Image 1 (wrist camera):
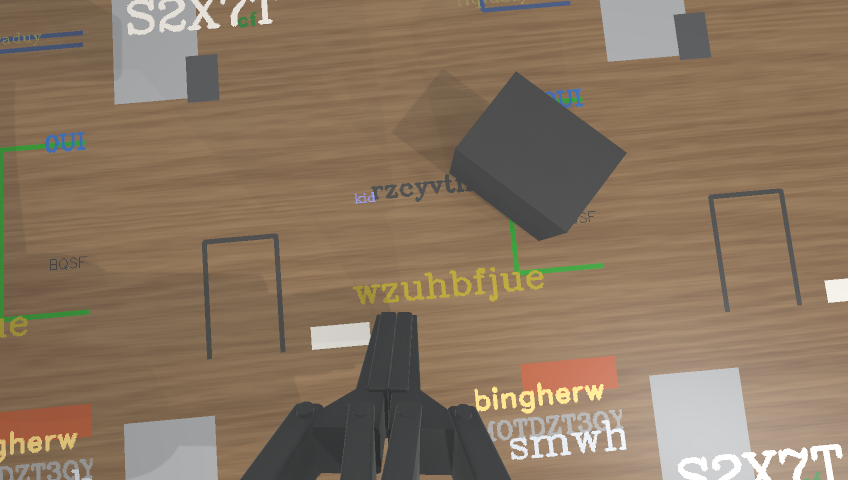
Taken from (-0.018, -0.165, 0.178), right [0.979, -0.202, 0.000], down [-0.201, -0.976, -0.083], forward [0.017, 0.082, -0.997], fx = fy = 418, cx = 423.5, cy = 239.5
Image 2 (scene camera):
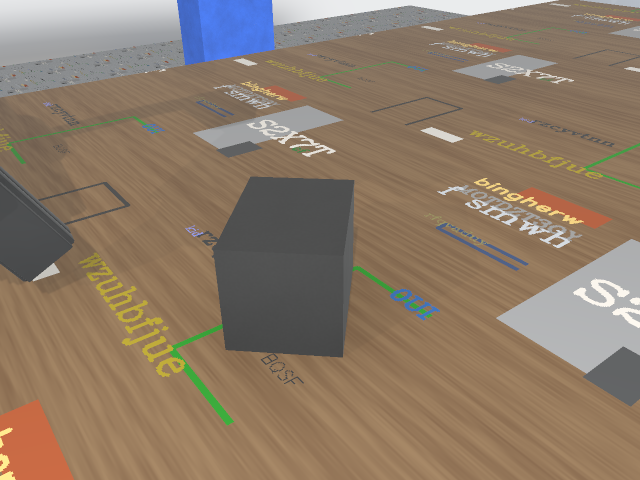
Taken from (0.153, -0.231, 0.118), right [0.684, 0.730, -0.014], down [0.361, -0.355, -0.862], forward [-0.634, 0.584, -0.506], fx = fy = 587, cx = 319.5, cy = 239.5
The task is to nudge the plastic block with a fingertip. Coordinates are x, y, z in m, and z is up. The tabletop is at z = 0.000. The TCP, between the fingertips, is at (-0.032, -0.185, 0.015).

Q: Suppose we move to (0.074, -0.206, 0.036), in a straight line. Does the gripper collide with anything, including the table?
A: No.

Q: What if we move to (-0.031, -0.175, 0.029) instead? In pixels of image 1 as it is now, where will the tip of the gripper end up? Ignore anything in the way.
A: (392, 311)
